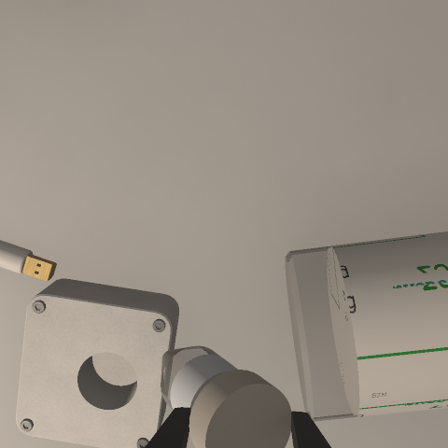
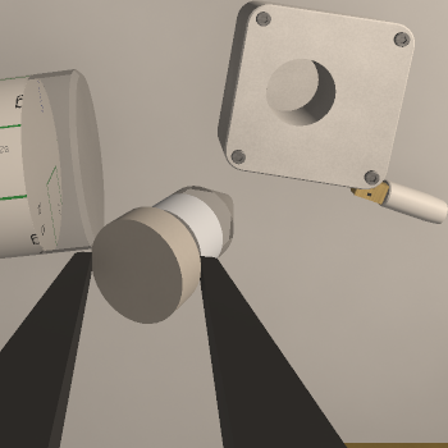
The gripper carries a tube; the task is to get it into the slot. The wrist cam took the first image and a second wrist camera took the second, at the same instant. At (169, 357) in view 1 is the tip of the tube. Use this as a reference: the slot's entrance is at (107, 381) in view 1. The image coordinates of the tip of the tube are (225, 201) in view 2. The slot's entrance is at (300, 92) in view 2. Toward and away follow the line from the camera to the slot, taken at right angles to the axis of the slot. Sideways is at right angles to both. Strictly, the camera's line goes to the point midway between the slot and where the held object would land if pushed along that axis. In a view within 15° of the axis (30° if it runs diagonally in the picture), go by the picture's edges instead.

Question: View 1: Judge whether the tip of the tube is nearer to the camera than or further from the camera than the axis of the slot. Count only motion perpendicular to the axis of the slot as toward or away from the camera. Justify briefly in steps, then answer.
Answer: View 1: tip at (169, 357), slot at (107, 381)
View 2: tip at (225, 201), slot at (300, 92)
Let g be the gap along the axis, d the offset away from view 1's camera, and s the offset to the right in view 1
s ≈ 17.2 mm
In view 1 it looks -16.4 mm out along the axis: 0.45 g + 0.89 d - 0.07 s = -16.4
In view 2 it looks 40.9 mm across the axis (down is positive): -0.97 d + 0.26 s = 40.9
Solving: g = 40.5 mm, d = -37.6 mm
Answer: nearer
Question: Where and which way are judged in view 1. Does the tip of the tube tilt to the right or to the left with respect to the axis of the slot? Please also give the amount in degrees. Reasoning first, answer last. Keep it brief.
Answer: Tip at (169, 357)
50 mm back along its center line: (241, 423)
If it were straight, that would be at (143, 430)
The difference has a component of 86.9 px to the right
At about 3.85 px/mm, that's 86.9 / 3.85 = 22.6 mm
Its tail end leans asin(22.6 / 50) = 27° that way, so its tip points to the left
Answer: left, 27°
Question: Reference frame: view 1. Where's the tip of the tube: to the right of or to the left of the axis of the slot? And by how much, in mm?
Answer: right, 17.2 mm
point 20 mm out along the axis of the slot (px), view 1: (95, 402)
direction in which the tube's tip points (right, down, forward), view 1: [-0.45, -0.14, 0.88]
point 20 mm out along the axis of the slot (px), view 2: (314, 104)
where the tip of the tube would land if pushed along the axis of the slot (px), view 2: (212, 161)
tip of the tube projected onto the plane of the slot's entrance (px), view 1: (182, 320)
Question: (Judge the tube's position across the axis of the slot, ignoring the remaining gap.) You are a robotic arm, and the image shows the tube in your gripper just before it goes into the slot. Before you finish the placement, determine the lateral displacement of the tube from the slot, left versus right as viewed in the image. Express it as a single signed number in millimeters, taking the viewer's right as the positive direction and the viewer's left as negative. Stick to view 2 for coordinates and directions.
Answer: -31.7 mm
